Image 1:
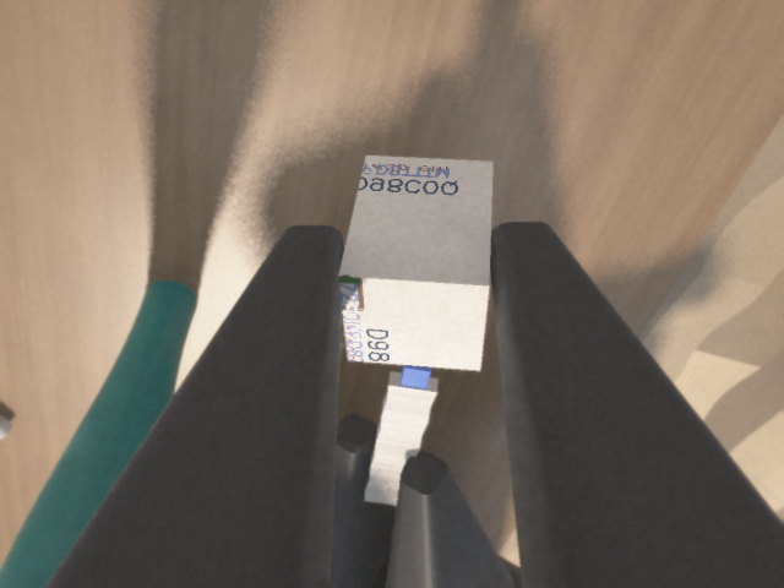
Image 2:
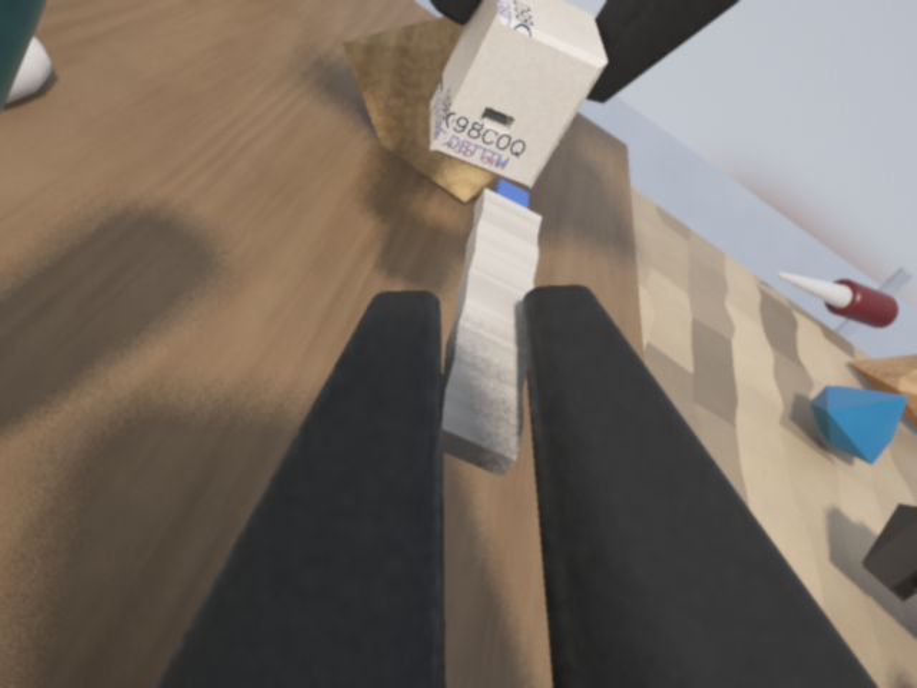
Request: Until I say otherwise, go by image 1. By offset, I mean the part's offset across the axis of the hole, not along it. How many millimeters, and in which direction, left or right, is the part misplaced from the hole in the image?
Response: 1 mm, right

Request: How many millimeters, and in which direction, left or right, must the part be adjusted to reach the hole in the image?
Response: 1 mm, left

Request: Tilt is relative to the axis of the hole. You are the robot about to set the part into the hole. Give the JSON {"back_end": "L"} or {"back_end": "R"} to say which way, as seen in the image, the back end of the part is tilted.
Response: {"back_end": "L"}

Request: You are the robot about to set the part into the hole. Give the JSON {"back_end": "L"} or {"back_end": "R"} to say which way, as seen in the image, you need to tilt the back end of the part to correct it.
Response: {"back_end": "R"}

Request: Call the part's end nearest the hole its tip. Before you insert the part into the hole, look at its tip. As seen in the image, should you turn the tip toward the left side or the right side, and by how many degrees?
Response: The left side, 9 degrees
